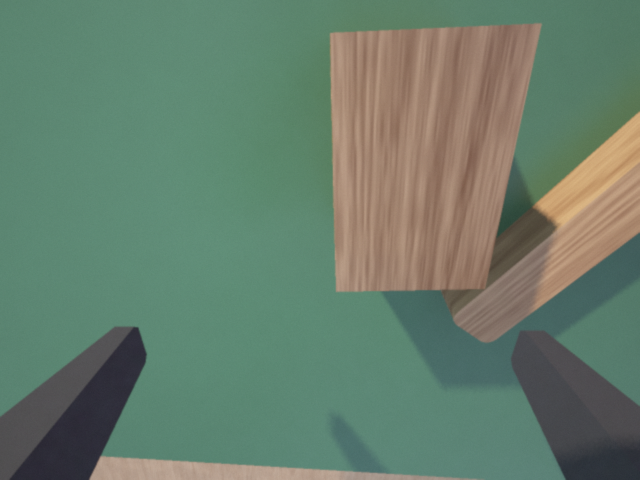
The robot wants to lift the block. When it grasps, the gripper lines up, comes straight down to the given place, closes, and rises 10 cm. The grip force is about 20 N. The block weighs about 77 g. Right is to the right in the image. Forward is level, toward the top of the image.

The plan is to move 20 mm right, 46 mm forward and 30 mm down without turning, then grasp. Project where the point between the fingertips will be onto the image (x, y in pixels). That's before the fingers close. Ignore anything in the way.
[396, 157]

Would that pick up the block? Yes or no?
Yes

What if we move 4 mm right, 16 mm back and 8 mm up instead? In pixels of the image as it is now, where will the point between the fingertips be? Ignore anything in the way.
[340, 405]

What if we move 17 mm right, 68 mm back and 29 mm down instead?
[364, 410]
